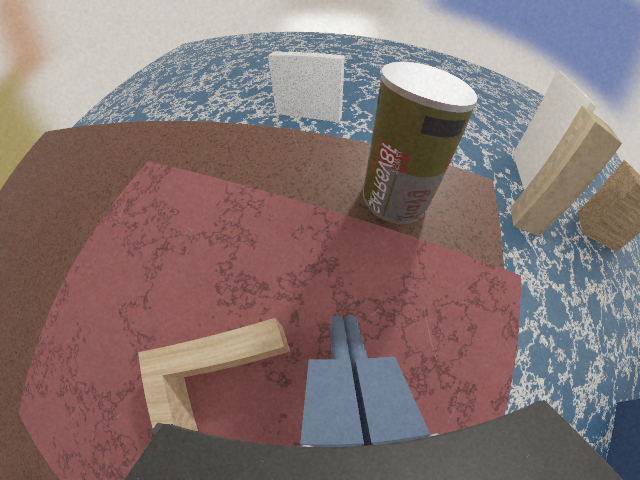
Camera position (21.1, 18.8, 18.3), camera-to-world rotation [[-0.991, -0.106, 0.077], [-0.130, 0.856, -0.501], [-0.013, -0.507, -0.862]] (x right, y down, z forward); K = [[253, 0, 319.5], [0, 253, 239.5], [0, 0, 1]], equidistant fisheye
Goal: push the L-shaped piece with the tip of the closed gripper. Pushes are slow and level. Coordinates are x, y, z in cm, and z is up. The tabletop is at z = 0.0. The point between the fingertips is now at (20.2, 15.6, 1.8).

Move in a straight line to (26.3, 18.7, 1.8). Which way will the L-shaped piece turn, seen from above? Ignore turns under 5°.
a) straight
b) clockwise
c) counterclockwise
a

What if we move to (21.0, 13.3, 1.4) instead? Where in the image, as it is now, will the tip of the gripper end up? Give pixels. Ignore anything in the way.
(334, 296)

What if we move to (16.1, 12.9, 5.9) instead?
(423, 271)

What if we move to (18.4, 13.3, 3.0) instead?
(375, 292)

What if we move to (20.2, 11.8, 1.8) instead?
(348, 274)

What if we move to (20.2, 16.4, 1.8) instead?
(342, 339)
